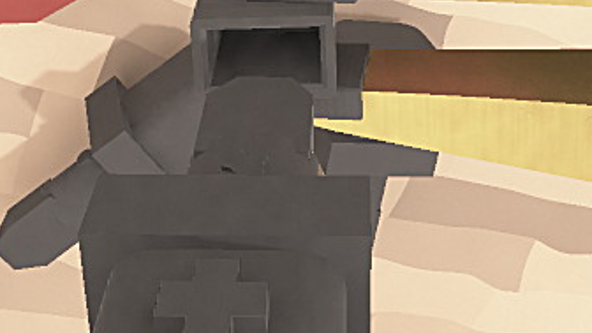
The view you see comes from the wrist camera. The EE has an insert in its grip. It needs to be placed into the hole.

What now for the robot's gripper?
Tilt the insert's tail end 3° to the near side, pivoting on its tip. Shift the insert 4.0 mm to the near side. Then push it straight in.
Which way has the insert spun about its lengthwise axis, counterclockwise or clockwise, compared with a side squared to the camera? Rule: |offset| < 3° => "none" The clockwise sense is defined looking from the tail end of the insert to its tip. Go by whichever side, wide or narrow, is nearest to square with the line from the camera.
Counterclockwise
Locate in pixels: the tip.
(264, 88)
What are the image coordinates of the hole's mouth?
(264, 59)
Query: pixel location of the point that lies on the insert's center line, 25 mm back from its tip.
(252, 173)
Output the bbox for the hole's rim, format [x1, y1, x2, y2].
[205, 28, 321, 89]
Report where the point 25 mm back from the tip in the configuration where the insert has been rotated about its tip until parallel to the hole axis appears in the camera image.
(255, 167)
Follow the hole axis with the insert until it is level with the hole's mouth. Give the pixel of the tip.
(265, 77)
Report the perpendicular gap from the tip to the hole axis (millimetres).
4.1
